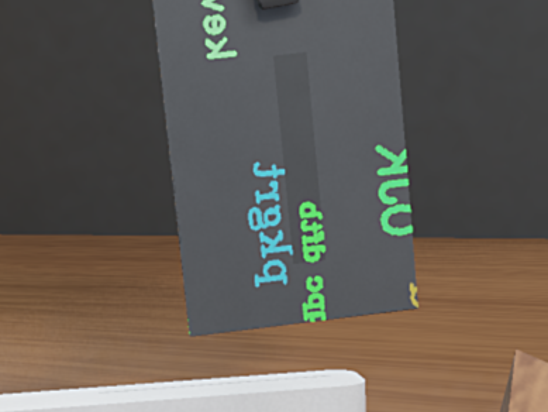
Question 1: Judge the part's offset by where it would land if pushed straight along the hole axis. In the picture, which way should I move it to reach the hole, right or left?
left
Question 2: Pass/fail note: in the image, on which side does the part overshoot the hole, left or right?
Right
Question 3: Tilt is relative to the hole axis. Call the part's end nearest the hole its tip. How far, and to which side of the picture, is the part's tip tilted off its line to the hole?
3.2° to the right
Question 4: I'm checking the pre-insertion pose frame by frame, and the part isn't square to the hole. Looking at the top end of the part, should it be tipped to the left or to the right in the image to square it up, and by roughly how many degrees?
To the right, about 3.2°
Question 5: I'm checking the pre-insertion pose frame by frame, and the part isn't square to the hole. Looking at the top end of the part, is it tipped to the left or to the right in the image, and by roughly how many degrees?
To the left, about 3.2°
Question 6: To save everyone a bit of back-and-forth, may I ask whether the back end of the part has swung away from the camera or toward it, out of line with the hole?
Away
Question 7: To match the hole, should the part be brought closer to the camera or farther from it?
Closer
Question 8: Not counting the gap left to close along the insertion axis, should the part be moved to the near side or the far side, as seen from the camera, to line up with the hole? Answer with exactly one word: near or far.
near
